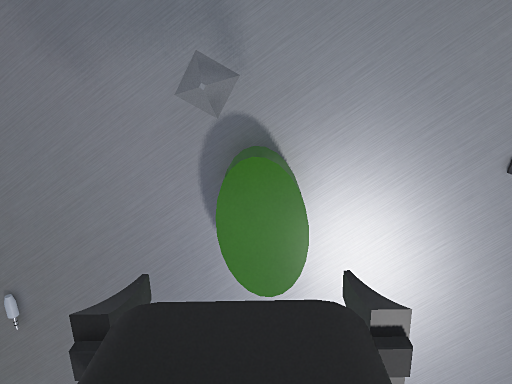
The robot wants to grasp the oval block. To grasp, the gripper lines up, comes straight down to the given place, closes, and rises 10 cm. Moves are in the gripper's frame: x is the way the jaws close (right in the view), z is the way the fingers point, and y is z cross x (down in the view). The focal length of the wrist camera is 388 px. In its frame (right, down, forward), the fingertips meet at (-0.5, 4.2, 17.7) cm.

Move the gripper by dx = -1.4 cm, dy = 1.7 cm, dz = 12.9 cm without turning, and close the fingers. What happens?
A finger hits the oval block on the way in.
